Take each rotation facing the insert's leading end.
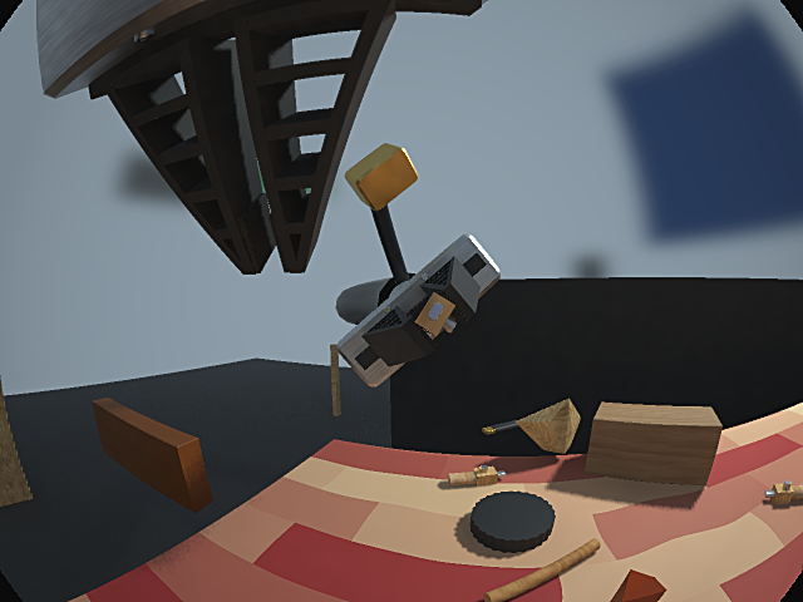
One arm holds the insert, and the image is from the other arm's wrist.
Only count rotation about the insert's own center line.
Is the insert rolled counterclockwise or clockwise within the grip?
counterclockwise
